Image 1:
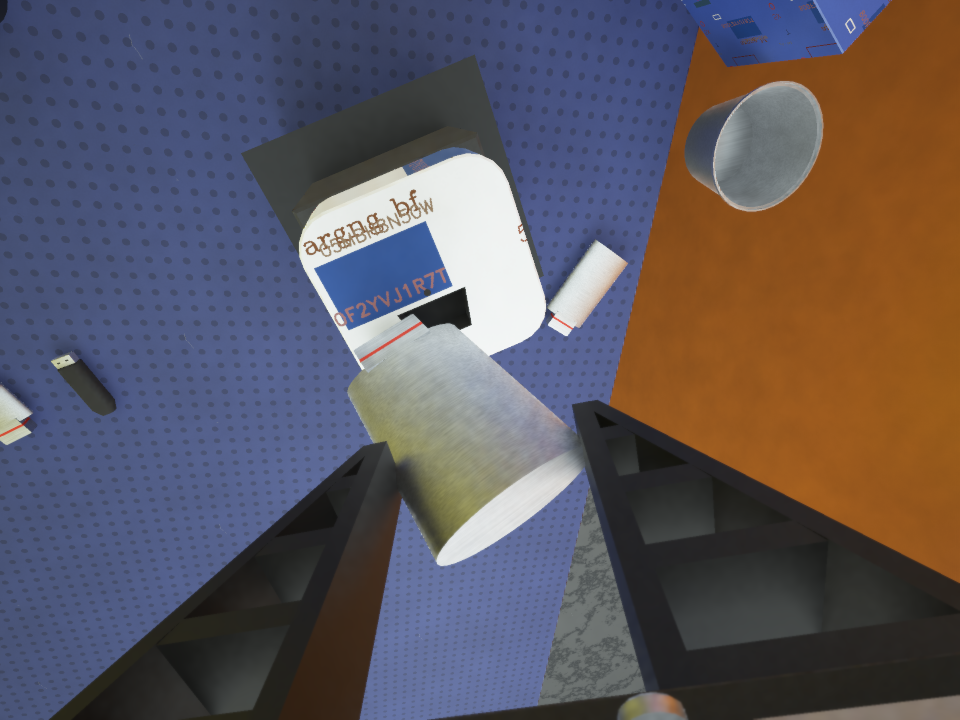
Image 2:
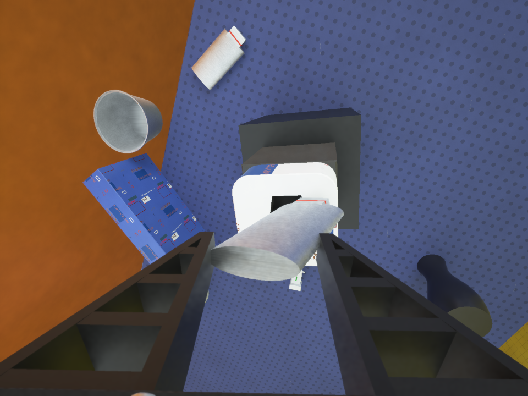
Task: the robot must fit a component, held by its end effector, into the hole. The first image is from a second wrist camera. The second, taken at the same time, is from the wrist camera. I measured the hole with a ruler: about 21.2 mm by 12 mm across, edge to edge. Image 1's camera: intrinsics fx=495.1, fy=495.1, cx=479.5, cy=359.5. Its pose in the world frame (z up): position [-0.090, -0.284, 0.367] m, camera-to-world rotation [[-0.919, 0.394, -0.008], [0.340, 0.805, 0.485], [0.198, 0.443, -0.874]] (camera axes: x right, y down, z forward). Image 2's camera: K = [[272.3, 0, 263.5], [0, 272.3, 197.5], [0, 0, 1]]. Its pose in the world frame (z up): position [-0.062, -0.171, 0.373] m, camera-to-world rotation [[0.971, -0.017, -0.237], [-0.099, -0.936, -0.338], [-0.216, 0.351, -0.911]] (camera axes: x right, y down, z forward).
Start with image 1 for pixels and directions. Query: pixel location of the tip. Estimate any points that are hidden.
x=391, y=345

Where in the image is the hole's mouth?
x=439, y=318

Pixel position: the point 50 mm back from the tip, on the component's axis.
x=468, y=442

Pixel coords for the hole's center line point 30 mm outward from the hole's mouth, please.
x=454, y=365

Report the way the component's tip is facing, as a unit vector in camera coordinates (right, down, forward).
[-0.46, -0.43, 0.78]

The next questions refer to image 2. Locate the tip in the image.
x=315, y=207

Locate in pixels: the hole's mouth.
x=287, y=205

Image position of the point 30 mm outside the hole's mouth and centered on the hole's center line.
x=278, y=230

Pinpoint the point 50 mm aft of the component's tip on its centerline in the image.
x=275, y=240

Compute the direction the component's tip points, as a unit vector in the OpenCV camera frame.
[0.46, -0.22, 0.86]

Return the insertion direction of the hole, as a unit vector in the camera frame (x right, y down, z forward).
[0.22, -0.35, 0.91]

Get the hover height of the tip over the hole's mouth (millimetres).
3.2 mm

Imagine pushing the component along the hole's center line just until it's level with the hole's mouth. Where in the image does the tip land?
x=315, y=204

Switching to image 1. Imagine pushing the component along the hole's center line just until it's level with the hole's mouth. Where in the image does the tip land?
x=390, y=340

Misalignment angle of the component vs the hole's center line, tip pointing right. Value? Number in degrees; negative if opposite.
-16

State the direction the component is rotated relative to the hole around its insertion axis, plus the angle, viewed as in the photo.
counterclockwise, 3°

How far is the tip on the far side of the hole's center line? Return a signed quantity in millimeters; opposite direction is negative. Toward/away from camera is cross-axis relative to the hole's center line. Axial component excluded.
+3.7

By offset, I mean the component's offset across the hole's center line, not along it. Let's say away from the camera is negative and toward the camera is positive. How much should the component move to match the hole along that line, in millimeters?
+3.7 mm

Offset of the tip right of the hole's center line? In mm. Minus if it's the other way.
-15.1

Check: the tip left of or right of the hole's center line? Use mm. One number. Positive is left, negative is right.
+15.1

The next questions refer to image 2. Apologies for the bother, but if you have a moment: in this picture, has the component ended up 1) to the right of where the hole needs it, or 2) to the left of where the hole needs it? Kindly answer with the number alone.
1

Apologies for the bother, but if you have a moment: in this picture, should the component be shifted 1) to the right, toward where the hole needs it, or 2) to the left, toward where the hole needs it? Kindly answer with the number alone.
2
